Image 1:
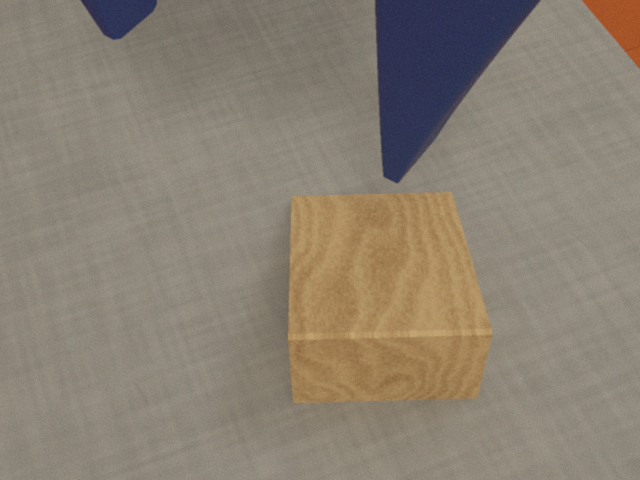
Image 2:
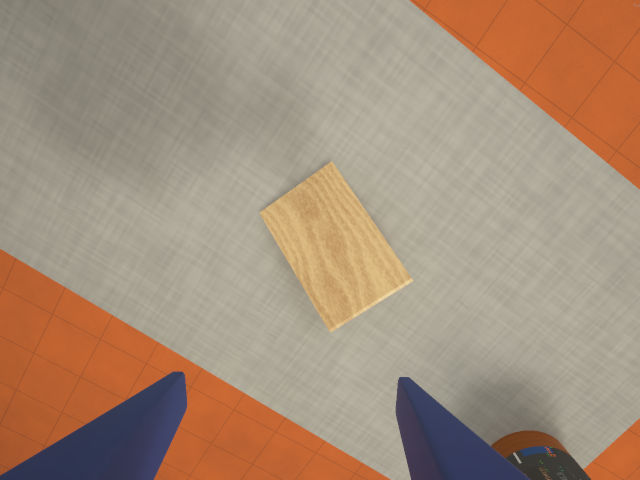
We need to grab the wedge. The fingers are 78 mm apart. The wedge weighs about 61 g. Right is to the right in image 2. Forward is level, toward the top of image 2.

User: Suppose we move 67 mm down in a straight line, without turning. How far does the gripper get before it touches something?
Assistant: All the way
